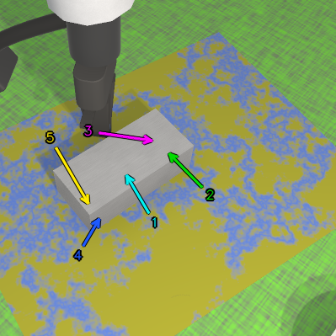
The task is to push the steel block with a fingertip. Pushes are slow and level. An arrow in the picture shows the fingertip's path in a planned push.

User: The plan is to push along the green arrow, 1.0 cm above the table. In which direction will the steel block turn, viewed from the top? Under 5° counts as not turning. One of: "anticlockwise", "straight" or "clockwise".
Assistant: anticlockwise
